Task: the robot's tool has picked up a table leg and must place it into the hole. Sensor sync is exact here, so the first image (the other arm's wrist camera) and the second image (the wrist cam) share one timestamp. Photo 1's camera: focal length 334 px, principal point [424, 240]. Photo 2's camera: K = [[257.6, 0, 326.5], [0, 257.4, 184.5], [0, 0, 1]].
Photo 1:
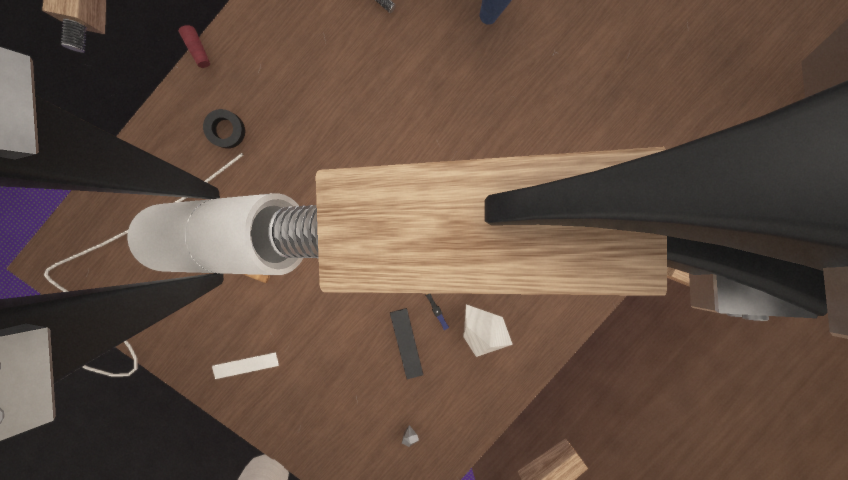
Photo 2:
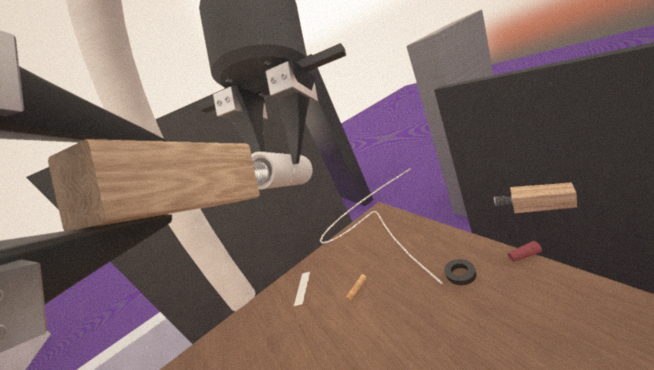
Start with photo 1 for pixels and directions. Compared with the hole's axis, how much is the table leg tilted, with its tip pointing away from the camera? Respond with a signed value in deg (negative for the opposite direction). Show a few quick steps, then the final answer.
Tip at [287, 232]
50 mm back along its center line: [443, 228]
If it were straight, that would be at [441, 227]
The difference has a component of 1.9 px away from the camera
At about 1.34 px/mm, that's 1.9 / 1.34 = 1.4 mm
Its tail end leans asin(1.4 / 50) = 2° that way, so its tip points toward the camera
Answer: -2
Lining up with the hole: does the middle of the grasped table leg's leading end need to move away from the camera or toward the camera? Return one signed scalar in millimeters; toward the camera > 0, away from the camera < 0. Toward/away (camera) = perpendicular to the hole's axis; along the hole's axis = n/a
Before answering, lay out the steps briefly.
Photo 1: tip at [287, 232], hole at [280, 234]
Photo 2: tip at [259, 173], hole at [259, 170]
Let g be the gap along the axis, d the offset away from photo 1's camera, and s the offset downward in photo 1
s ≈ -0.5 mm
In photo 1 it looks 1.9 mm out along the axis: 0.69 g + 0.72 d = 1.9
In photo 2 it looks 1.7 mm across the axis (down is positive): 0.98 d + 0.19 s = 1.7
Solving: g = 0.8 mm, d = 1.8 mm
Answer: 1.8
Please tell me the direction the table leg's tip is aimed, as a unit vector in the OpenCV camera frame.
[-0.93, 0.01, 0.36]
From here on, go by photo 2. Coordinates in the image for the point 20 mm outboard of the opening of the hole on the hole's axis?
[237, 171]
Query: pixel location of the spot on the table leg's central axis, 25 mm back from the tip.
[231, 175]
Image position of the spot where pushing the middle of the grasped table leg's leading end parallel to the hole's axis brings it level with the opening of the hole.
[260, 173]
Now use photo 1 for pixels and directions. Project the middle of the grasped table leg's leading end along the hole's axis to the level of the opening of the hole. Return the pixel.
[284, 232]
